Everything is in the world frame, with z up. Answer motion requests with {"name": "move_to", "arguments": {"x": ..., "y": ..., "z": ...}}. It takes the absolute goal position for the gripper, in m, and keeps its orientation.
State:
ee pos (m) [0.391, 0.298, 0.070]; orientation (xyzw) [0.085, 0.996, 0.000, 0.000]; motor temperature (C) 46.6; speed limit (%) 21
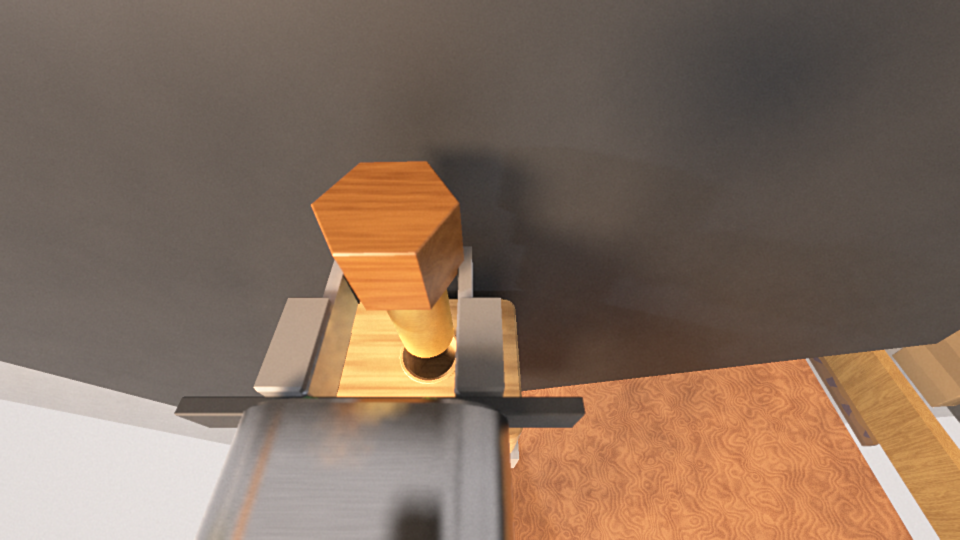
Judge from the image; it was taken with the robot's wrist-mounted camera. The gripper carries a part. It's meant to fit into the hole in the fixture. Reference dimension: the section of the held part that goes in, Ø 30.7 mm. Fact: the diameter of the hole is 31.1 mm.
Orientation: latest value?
[0.085, 0.996, 0.000, 0.000]
